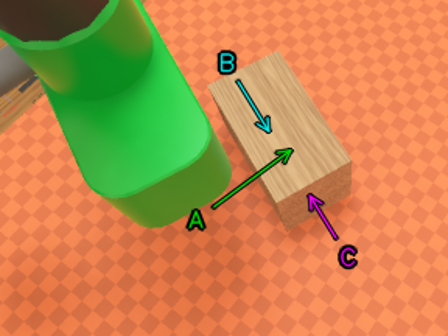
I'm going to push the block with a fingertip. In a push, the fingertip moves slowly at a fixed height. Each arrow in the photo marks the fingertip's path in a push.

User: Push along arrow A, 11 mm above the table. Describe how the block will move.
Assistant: It slides along with almost no turn.
